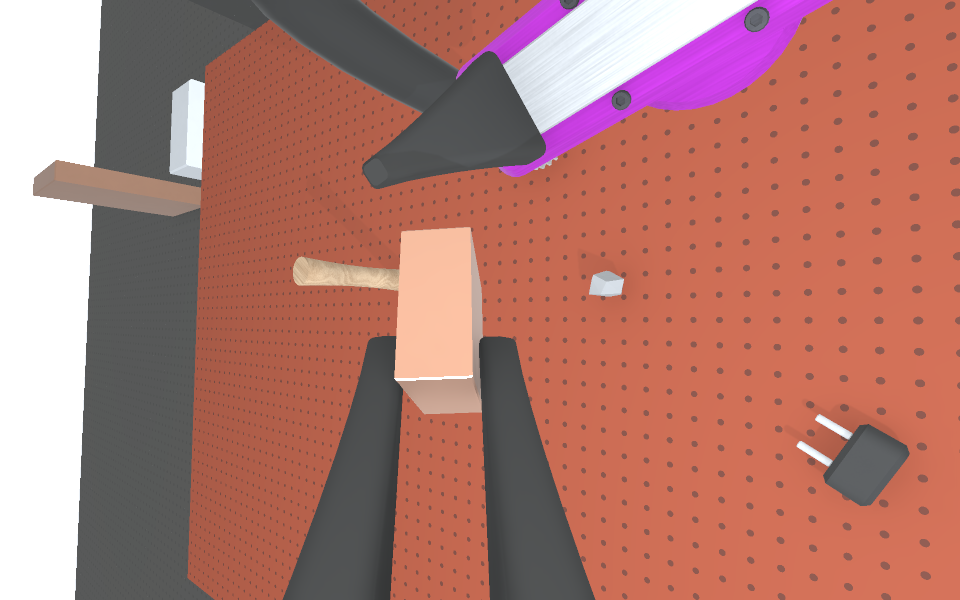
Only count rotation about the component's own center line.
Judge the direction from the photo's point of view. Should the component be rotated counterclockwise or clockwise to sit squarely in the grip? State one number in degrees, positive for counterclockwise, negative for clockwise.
-8
